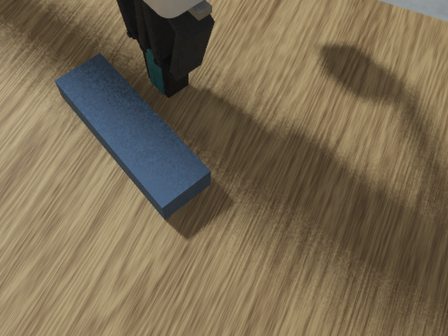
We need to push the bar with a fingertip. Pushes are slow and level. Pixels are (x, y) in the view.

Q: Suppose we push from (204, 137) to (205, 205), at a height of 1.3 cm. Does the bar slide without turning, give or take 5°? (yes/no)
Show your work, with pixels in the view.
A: In the view, it goes mostly down.
The center of mass is at (130, 130).
The push's line passes right of the center of mass.
Pushing down, right of the center of mass, turns it clockwise.
Answer: no
